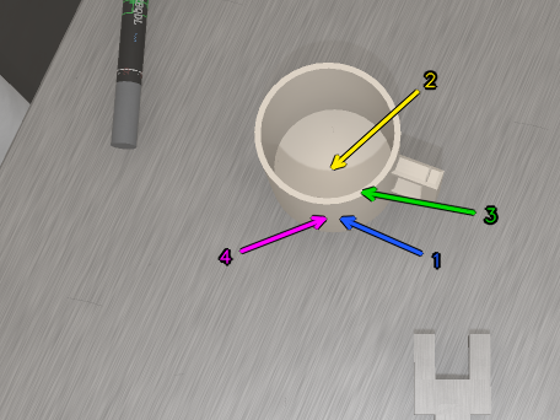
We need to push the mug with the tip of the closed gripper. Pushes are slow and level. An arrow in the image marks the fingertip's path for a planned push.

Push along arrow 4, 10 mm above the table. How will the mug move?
It slides, and turns counterclockwise by about 20° (seen from above).
